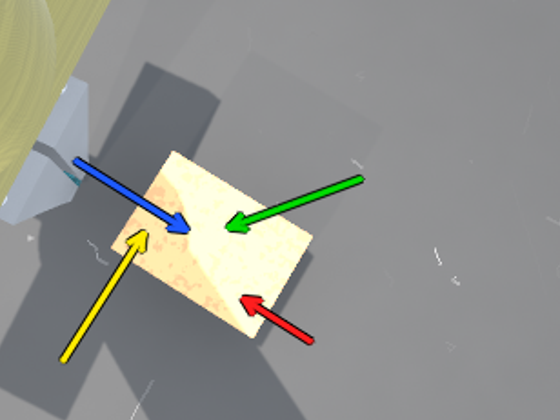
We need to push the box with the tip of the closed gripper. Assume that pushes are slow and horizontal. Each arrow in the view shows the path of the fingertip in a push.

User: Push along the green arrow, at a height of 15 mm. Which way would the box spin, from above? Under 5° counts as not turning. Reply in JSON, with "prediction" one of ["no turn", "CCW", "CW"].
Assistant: {"prediction": "no turn"}
